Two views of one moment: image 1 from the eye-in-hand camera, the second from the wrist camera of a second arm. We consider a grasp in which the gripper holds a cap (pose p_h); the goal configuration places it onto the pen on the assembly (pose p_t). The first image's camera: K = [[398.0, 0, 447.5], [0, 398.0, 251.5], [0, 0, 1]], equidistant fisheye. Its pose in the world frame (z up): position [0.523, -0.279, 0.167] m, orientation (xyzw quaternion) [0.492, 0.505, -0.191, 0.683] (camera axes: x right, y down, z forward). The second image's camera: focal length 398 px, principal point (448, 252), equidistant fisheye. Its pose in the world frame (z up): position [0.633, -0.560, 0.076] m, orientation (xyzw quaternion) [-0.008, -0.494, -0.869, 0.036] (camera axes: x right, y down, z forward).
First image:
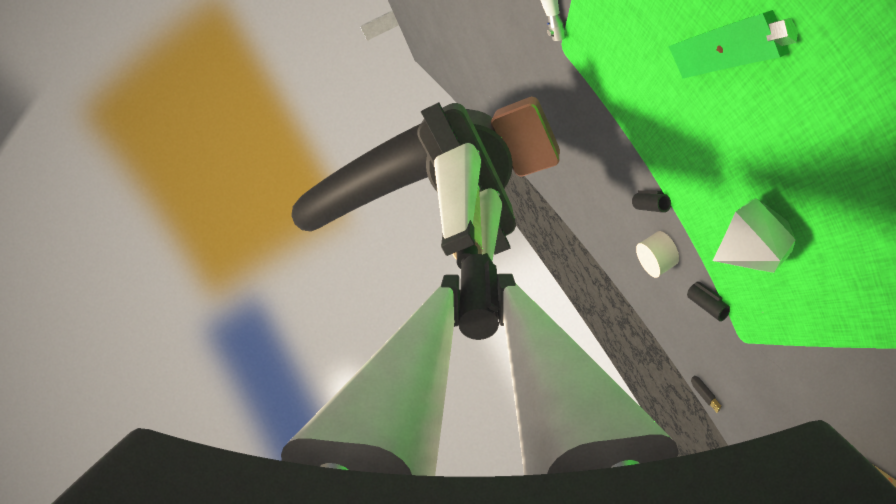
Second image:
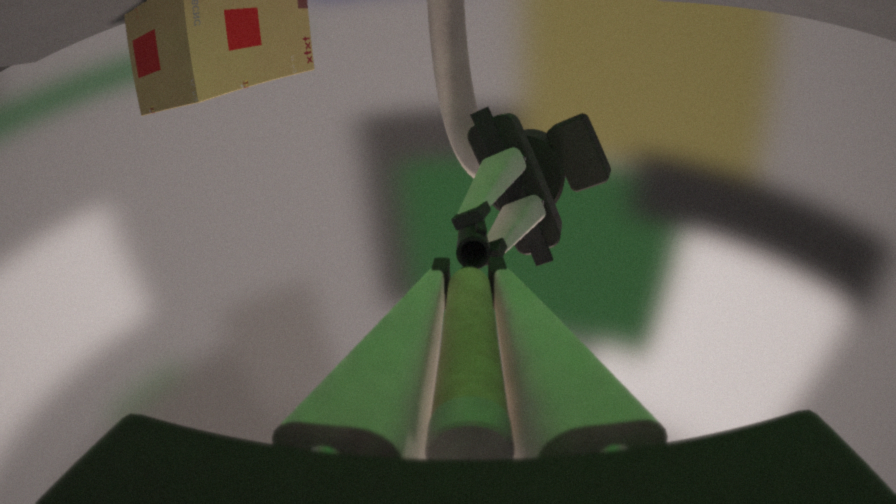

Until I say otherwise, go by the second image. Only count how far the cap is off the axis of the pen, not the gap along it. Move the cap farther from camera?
Yes
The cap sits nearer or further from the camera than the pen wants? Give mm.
Nearer, 6.2 mm.
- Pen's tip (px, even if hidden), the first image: (466, 270)
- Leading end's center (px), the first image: (477, 267)
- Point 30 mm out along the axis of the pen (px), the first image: (465, 311)
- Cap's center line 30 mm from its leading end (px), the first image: (478, 310)
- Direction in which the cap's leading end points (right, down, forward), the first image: [0.05, -0.49, 0.87]
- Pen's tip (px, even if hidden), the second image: (469, 271)
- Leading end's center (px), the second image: (473, 253)
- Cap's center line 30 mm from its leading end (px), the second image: (472, 237)
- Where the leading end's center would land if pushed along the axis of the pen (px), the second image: (473, 256)
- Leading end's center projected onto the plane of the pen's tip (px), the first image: (477, 261)
